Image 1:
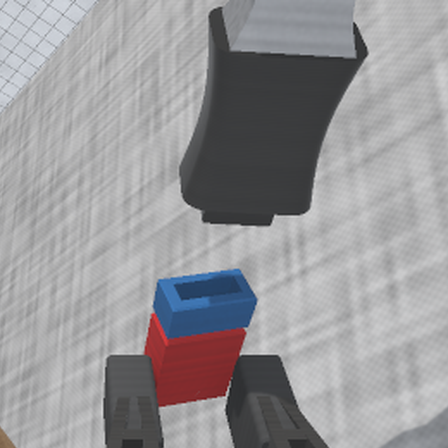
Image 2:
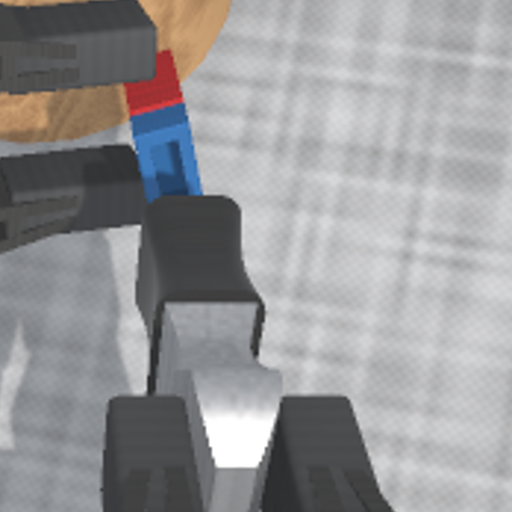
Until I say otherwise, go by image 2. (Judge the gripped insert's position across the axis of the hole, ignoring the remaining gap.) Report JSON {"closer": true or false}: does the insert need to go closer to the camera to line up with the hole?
{"closer": true}
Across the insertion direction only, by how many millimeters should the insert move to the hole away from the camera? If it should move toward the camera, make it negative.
-1.6 mm
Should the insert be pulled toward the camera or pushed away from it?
pulled
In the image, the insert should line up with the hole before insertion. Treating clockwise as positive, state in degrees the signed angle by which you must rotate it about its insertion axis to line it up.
-15.9°
